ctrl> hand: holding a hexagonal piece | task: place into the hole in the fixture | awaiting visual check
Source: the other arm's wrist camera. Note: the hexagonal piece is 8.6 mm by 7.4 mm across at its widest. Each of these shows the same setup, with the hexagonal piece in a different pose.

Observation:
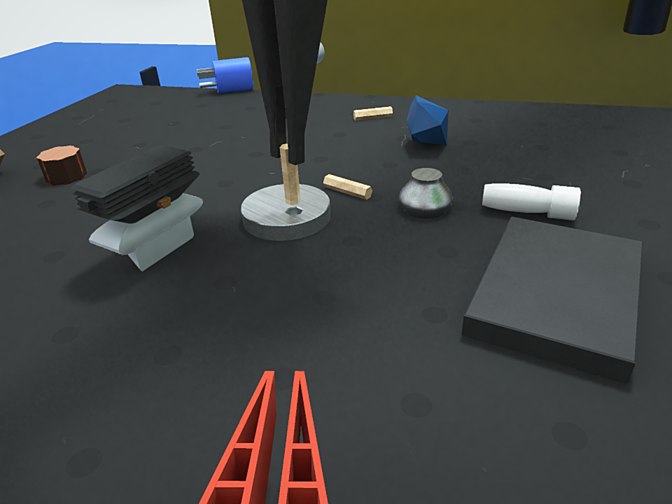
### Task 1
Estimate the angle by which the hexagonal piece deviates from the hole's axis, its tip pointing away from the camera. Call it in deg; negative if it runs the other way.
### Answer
0
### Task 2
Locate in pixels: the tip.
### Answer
(293, 201)
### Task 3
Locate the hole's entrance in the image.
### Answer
(294, 210)
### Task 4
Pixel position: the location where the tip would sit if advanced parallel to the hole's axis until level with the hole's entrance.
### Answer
(294, 210)
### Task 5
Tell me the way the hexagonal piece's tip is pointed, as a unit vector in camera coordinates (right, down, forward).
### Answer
[0.04, 0.83, 0.55]

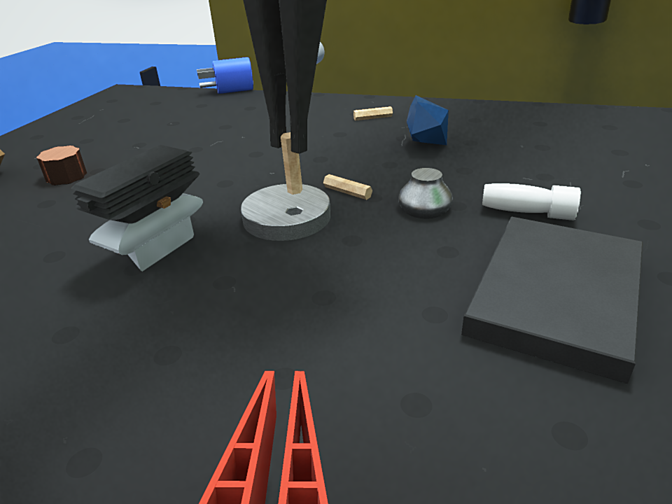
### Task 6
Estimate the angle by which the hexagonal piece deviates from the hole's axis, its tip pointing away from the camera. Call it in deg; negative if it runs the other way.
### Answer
3
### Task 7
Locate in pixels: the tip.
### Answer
(295, 190)
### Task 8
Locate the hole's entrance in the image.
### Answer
(294, 210)
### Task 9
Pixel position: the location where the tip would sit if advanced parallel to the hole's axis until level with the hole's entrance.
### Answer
(296, 209)
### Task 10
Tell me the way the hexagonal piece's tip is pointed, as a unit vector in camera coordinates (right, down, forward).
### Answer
[0.05, 0.80, 0.60]

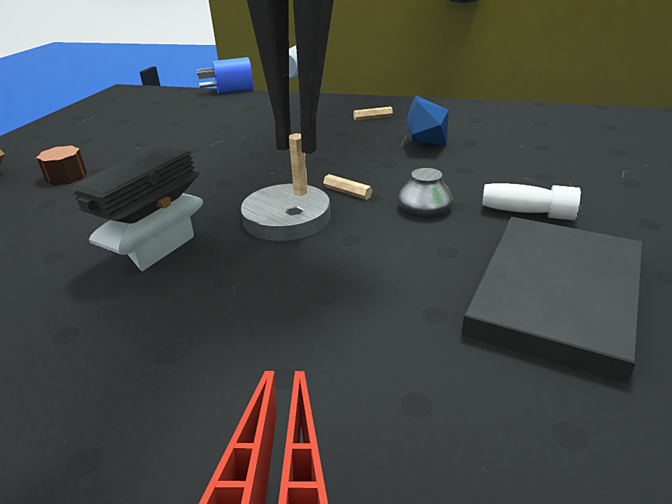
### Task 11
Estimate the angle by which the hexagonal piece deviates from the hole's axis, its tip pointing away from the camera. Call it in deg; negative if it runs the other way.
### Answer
3
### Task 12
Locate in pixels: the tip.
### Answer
(300, 192)
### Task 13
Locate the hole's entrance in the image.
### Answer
(294, 210)
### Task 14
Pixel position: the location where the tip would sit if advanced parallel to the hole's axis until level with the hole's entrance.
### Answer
(302, 210)
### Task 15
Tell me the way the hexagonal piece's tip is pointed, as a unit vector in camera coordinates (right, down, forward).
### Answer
[0.03, 0.81, 0.59]

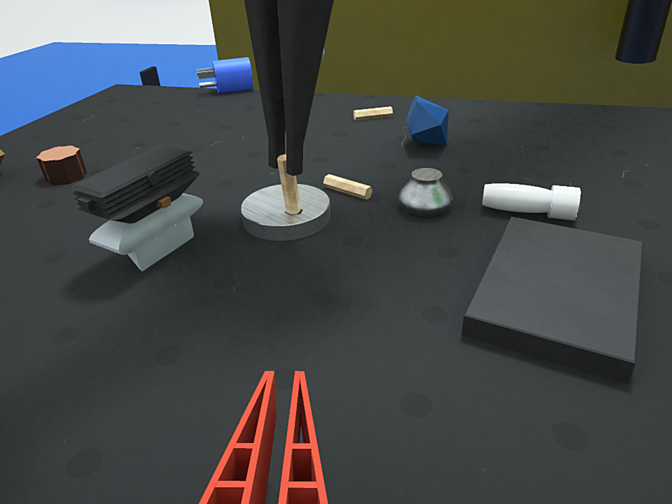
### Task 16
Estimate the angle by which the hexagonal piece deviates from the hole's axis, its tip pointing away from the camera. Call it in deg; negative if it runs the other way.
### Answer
2
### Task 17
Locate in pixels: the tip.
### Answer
(293, 210)
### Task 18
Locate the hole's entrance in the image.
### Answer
(294, 210)
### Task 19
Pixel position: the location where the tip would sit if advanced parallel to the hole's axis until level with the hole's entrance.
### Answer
(293, 211)
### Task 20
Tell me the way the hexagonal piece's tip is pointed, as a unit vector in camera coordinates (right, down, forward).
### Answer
[0.09, 0.81, 0.59]

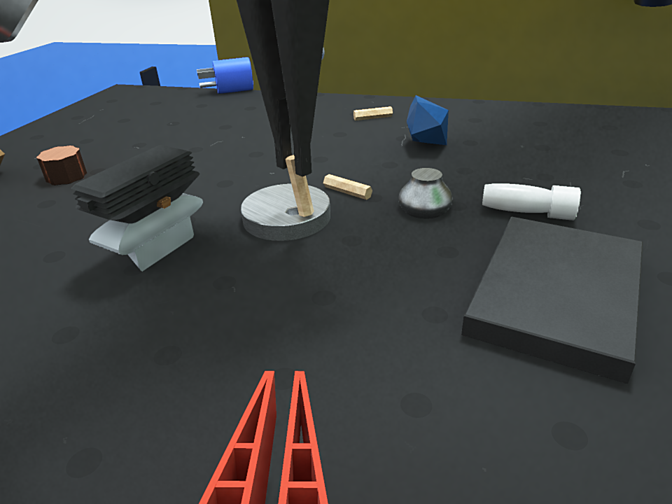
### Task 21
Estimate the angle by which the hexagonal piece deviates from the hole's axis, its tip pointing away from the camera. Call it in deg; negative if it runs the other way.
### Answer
-6
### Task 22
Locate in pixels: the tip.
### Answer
(306, 213)
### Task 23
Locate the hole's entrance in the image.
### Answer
(294, 210)
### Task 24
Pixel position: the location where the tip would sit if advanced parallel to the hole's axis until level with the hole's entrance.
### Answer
(306, 214)
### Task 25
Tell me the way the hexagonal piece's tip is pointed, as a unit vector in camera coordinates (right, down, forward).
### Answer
[0.19, 0.87, 0.46]

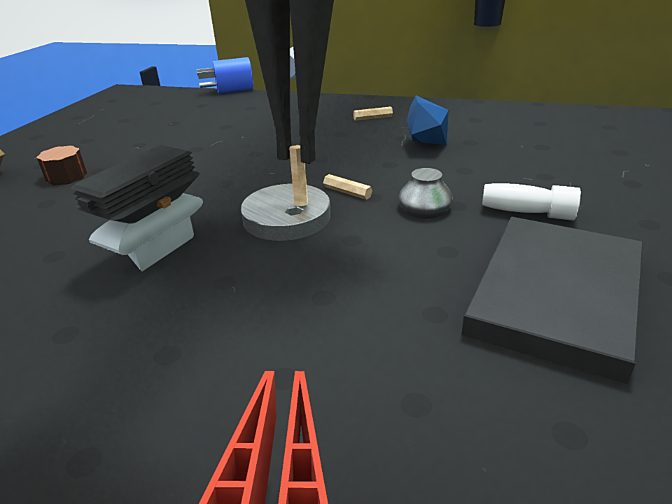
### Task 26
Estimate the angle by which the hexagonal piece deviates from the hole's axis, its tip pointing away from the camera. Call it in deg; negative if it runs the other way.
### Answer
-8
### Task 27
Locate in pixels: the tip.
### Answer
(301, 203)
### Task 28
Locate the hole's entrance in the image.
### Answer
(294, 210)
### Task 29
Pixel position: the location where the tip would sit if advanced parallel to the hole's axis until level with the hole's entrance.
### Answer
(301, 205)
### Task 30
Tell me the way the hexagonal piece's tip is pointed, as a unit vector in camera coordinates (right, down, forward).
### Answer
[0.05, 0.91, 0.42]

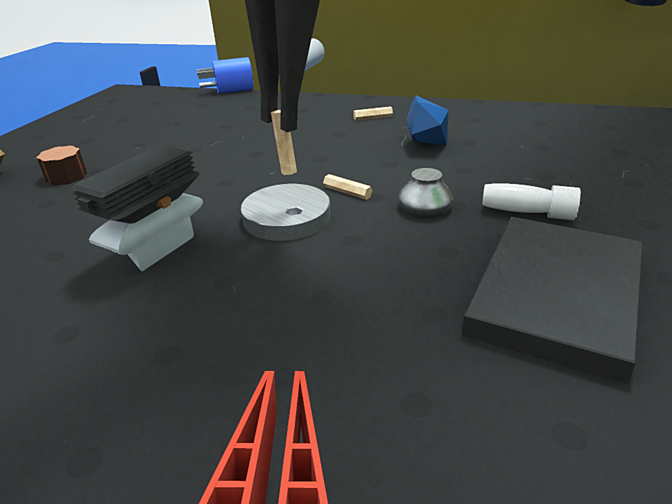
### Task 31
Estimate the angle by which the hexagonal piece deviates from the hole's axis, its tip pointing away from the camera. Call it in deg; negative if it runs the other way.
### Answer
-8
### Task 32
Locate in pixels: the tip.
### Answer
(289, 172)
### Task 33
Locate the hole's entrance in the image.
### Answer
(294, 210)
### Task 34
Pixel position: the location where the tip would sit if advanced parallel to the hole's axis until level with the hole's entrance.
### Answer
(293, 209)
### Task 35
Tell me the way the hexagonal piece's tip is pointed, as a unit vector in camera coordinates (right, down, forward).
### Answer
[0.13, 0.90, 0.43]

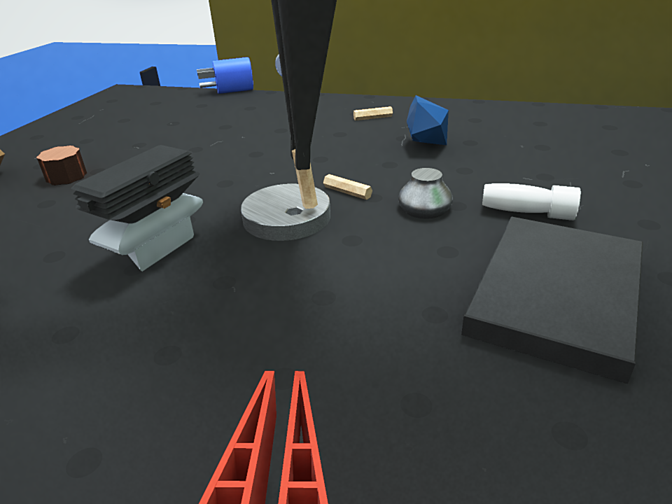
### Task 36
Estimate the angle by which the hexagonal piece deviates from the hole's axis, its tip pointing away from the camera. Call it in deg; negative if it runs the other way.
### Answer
-3
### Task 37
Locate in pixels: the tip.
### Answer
(310, 205)
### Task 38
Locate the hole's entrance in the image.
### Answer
(294, 210)
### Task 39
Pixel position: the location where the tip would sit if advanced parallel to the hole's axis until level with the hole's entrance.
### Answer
(310, 210)
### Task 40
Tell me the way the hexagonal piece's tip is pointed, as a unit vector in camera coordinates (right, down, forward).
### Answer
[0.15, 0.85, 0.50]
